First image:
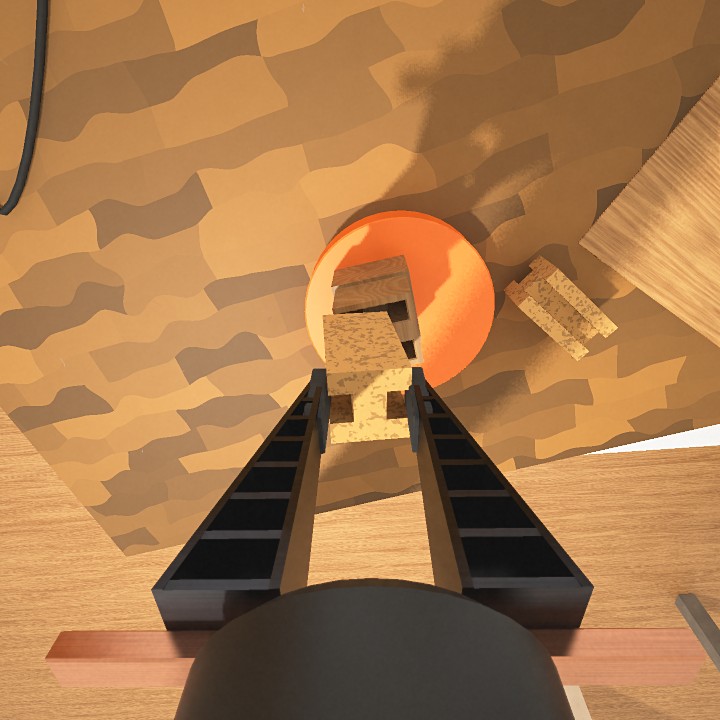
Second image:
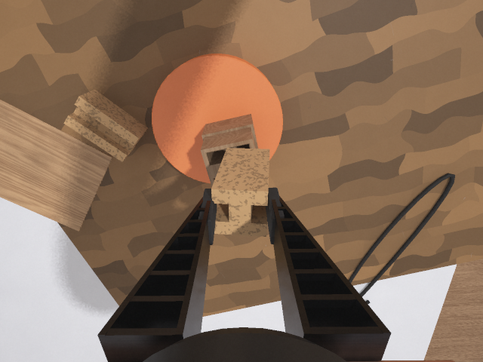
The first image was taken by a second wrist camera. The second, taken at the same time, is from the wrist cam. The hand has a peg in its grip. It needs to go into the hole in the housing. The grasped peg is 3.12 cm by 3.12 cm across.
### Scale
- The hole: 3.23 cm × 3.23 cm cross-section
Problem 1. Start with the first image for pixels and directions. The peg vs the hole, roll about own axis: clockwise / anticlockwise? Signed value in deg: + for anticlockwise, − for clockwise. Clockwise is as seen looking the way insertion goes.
-12
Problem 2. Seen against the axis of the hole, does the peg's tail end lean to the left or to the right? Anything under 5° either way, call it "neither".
right
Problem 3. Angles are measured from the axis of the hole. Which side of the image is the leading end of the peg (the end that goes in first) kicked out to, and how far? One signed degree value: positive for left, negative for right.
6°
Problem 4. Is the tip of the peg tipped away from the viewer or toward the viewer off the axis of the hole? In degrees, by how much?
away, 1°
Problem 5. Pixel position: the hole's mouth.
[379, 336]
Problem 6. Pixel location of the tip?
[355, 342]
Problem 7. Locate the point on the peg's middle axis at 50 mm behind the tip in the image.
[367, 394]
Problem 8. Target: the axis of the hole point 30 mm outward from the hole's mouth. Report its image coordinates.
[381, 365]
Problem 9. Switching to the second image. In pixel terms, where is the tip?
[248, 167]
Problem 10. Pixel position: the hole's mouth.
[232, 168]
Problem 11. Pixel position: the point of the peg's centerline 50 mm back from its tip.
[241, 204]
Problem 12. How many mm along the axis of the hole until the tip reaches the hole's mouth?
3.1 mm
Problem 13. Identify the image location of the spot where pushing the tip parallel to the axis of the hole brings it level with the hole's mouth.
[248, 166]
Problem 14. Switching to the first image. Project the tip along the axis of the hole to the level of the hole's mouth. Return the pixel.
[355, 339]
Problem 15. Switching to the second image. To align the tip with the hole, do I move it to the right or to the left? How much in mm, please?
left, 12.0 mm
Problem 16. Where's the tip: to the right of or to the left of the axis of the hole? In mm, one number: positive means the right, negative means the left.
12.0
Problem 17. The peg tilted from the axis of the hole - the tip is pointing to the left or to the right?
right
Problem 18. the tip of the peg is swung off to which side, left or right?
right
